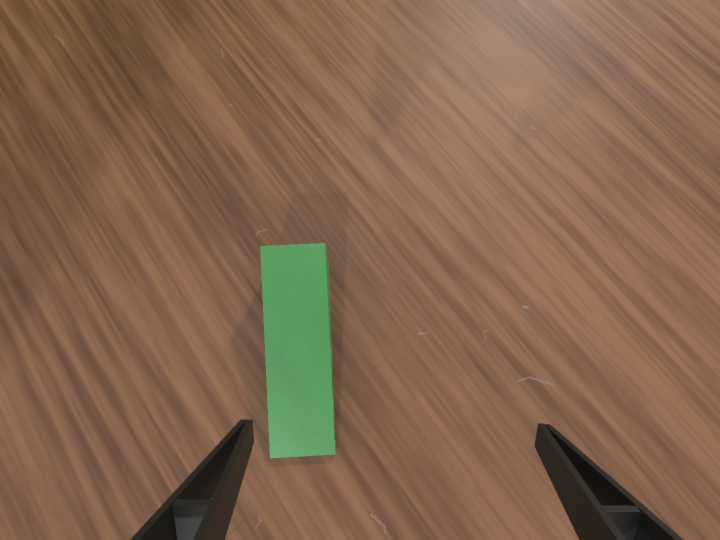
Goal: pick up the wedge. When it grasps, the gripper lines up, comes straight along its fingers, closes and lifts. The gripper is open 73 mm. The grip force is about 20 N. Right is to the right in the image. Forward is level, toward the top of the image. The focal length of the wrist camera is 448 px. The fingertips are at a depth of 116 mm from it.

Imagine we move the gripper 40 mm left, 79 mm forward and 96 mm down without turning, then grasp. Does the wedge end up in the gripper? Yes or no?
Yes
